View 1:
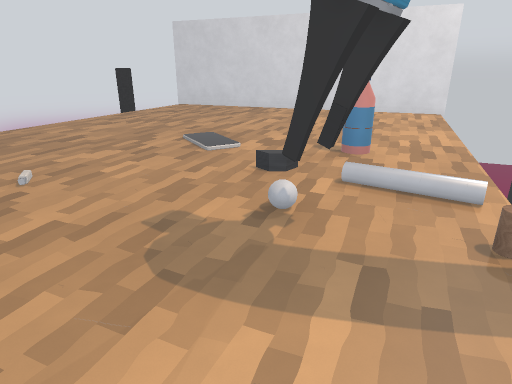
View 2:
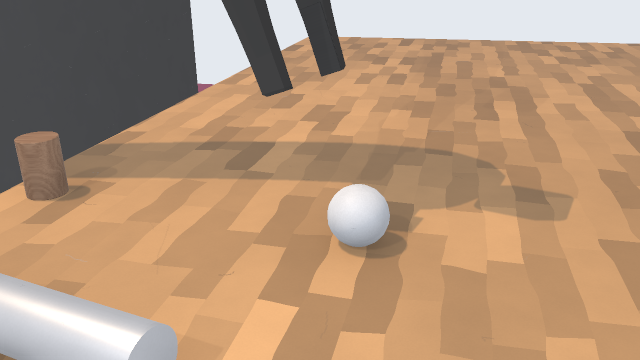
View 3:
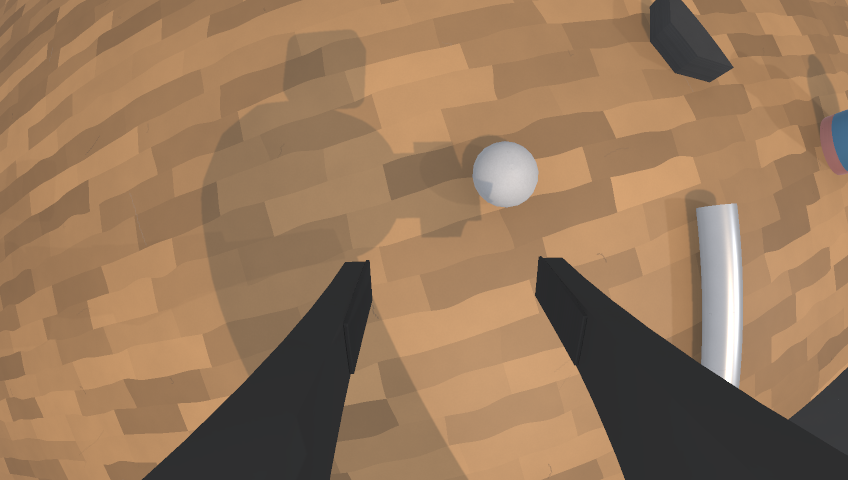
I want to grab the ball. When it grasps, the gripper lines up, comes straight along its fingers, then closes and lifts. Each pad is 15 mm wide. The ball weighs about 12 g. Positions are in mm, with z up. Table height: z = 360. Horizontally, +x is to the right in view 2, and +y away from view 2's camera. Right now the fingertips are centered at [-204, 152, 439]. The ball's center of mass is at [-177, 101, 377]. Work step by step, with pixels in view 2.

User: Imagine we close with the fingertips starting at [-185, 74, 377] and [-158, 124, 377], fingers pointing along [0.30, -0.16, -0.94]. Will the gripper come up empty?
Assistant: Open fingertips: [345, 238] and [389, 197]
Their height above the table: 17 mm
Way in: clear.
The fingers overlap it by 19 mm from their tips.
Width at the pads: 33 mm
Once gripped, the pads press on it head-on.
Weight: about 12 g
Center of mass: [358, 215]
The pads can hold that.
Answer: No
